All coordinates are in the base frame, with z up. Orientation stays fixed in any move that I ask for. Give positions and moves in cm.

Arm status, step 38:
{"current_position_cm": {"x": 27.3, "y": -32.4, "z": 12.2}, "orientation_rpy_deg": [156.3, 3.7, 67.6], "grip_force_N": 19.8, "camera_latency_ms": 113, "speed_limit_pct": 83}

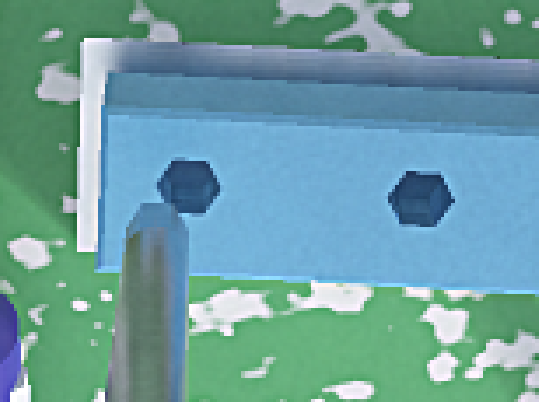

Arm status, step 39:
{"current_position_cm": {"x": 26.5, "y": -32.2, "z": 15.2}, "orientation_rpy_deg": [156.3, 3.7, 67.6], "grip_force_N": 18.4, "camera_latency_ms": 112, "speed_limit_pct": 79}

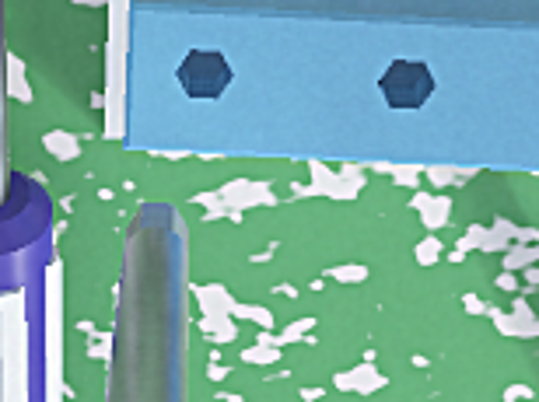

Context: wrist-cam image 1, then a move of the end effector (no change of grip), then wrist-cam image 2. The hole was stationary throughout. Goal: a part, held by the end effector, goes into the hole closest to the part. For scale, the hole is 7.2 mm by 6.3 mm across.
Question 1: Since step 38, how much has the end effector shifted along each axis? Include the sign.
{"x": -0.8, "y": 0.2, "z": 3.0}

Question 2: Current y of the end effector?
-32.2

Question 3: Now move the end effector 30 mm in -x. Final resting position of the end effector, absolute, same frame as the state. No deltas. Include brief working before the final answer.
Now at {"x": 26.5, "y": -32.2, "z": 15.2}
Move by {"x": -3.0, "y": 0.0, "z": 0.0}
x: 26.5 - 3.0 = 23.5
y: -32.2 + 0.0 = -32.2
z: 15.2 + 0.0 = 15.2
So: {"x": 23.5, "y": -32.2, "z": 15.2}
